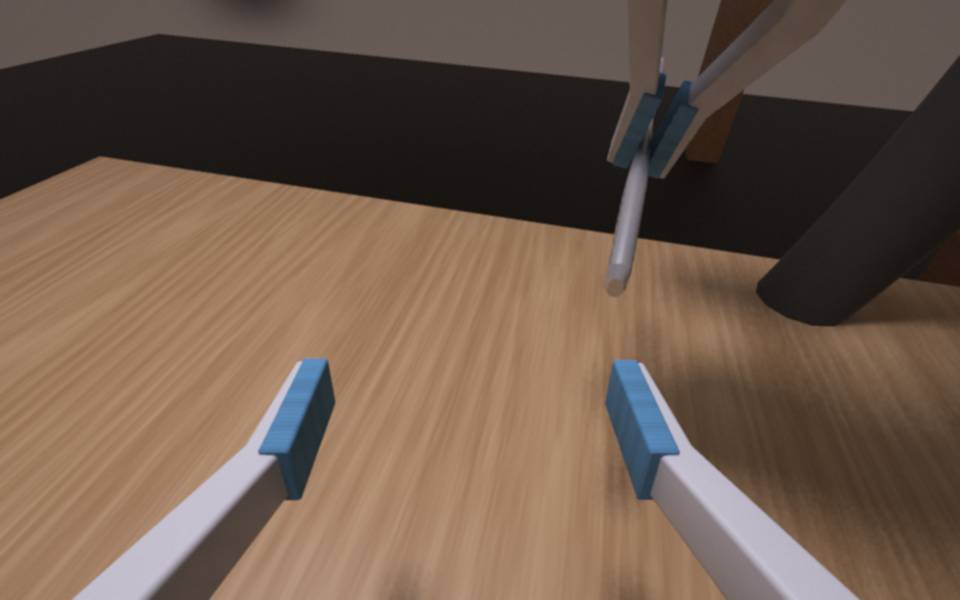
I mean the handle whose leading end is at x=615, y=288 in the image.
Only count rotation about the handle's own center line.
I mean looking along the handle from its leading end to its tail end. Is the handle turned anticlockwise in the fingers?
yes
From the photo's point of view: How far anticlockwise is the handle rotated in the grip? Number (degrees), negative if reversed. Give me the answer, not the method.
10
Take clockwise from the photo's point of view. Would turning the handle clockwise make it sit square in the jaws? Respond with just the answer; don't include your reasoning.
yes
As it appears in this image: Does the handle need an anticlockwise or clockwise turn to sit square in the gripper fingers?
clockwise
